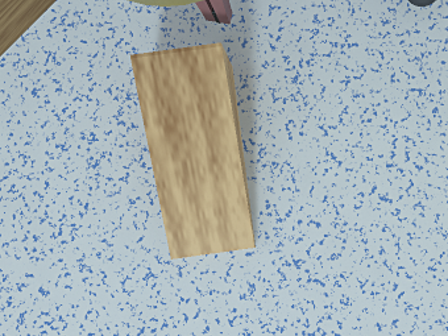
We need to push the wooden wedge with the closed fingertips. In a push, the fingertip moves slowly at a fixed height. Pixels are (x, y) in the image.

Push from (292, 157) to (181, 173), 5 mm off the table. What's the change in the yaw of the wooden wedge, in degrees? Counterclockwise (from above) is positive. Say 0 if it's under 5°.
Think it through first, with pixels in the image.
In the image, it goes mostly left.
The center of mass is at (194, 130). Projected to the push's height, it's at (197, 133).
The push's line passes below the center of mass.
Pushing left, below the center of mass, turns it clockwise.
Answer: -43
